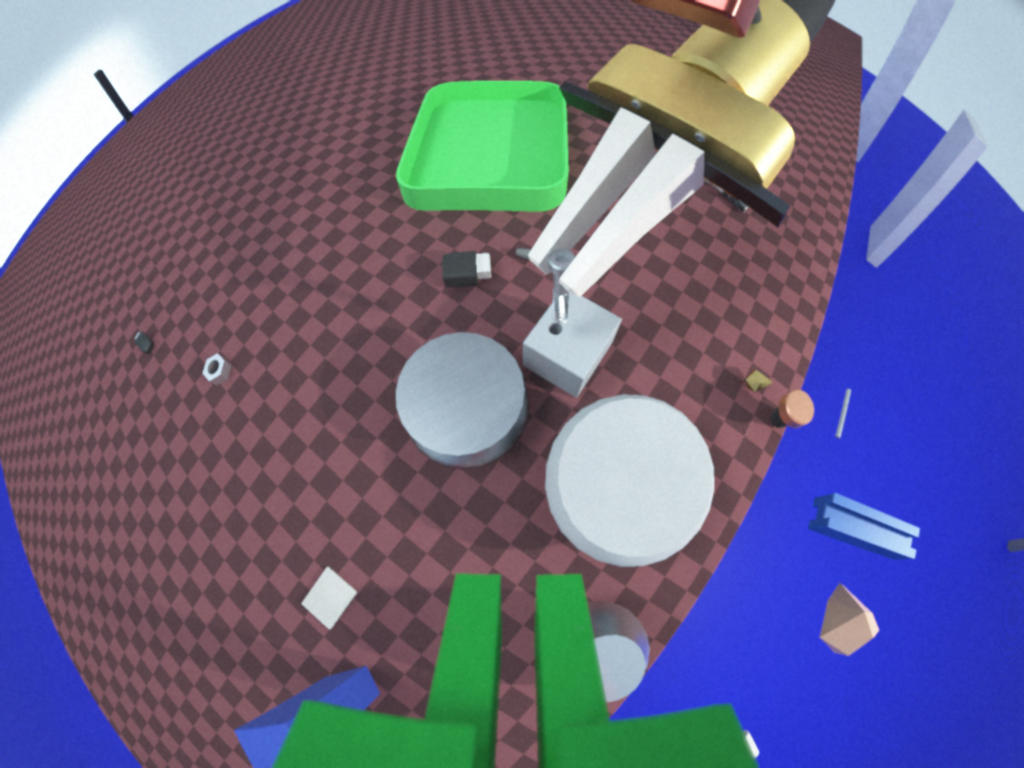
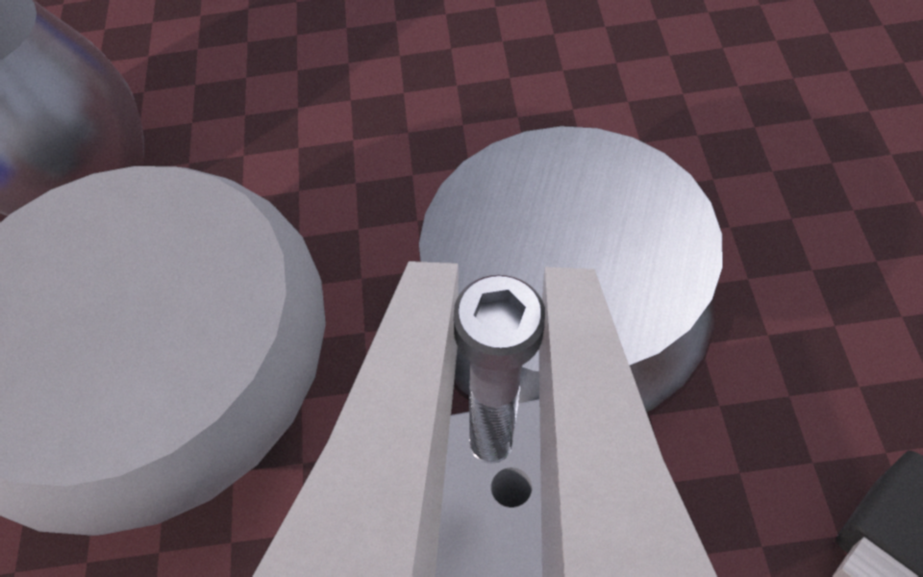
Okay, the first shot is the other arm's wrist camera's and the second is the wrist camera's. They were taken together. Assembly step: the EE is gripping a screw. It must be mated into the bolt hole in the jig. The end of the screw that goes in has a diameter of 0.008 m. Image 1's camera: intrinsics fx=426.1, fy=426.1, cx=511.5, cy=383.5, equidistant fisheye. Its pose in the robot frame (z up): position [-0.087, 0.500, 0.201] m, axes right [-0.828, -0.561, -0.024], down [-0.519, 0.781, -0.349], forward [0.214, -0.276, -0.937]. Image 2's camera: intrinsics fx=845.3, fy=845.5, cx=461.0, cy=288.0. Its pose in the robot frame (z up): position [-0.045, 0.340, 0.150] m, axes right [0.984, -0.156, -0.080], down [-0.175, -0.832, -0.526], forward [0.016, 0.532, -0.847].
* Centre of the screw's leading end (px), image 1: (559, 317)
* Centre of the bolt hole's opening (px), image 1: (555, 328)
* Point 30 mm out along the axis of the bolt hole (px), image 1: (559, 301)
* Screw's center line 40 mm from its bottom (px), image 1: (562, 270)
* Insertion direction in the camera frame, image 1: [0.02, 0.35, 0.94]
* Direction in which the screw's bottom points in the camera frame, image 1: [0.07, 0.40, 0.91]
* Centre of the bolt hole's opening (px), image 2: (511, 487)
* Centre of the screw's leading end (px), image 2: (490, 443)
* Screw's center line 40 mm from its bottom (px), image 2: (497, 340)
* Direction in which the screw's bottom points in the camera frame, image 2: [0.01, 0.52, 0.86]
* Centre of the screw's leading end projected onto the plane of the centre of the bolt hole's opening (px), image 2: (495, 478)
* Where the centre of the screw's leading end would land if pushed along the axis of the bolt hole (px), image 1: (557, 334)
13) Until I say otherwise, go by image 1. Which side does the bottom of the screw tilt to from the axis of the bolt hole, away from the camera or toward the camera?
Toward
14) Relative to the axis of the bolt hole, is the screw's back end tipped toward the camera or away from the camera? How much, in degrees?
Away, 3°
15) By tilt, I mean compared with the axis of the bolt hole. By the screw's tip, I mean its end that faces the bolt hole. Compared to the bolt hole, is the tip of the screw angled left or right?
Right.
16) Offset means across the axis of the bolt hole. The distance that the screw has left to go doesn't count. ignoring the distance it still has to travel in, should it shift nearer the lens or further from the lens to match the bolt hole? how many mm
further from the lens, 3.3 mm
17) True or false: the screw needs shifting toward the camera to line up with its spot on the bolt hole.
False
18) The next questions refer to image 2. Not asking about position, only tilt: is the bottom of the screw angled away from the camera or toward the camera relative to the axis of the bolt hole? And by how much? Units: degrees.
Away, 1°
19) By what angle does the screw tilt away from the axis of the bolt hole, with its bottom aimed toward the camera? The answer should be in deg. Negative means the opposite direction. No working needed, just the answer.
-1
